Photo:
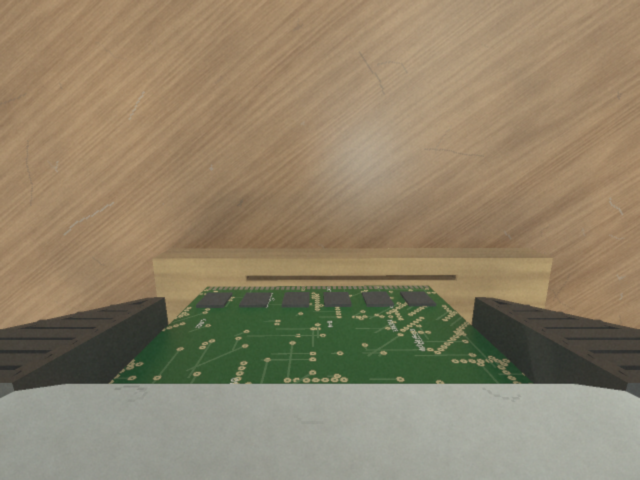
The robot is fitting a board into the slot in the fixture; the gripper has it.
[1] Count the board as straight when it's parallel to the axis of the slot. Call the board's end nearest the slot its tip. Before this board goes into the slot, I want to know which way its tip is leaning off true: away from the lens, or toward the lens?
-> Away from the lens
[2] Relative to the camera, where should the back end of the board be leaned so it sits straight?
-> Away from the camera
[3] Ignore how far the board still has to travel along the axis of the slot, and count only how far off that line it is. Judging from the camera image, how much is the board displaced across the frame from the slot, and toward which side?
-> 14 mm toward the left
